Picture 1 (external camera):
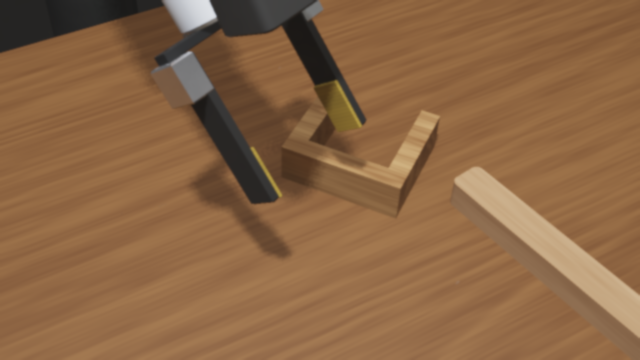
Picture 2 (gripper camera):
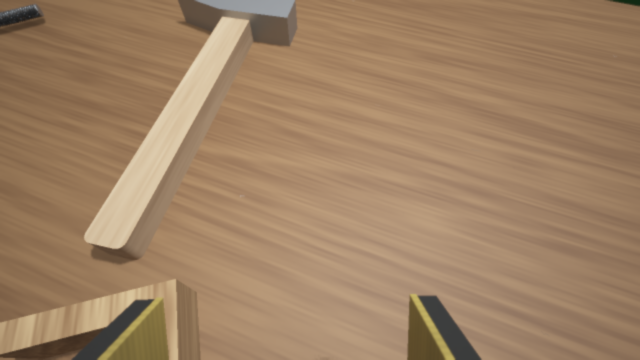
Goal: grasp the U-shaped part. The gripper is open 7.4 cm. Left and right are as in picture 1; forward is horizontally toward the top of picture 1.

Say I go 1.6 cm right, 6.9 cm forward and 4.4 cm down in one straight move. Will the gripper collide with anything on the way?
No
